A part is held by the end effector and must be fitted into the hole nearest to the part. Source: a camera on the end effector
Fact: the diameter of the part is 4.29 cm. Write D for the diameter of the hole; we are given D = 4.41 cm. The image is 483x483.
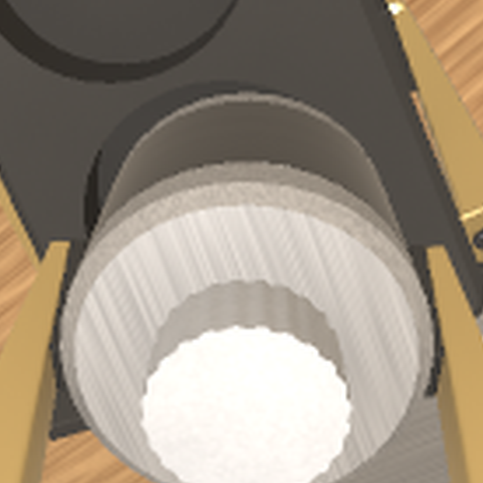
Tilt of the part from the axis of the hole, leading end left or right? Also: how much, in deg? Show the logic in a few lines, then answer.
Leading end at [248, 223]
50 mm back along its center line: [246, 376]
If it were straight, that would be at [246, 376]
The difference has a component of 0.2 px left
At about 9.15 px/mm, that's 0.2 / 9.15 = 0.0 mm
Its back end leans asin(0.0 / 50) = 0° that way
=> 0 deg
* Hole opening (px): [224, 218]
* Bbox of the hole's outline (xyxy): [83, 80, 366, 343]
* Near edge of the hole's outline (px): [230, 80]
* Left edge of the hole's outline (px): [83, 208]
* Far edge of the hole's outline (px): [219, 343]
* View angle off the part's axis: 20 deg
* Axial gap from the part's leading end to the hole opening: 0.5 mm
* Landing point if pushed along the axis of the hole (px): [248, 222]
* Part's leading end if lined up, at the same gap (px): [224, 219]
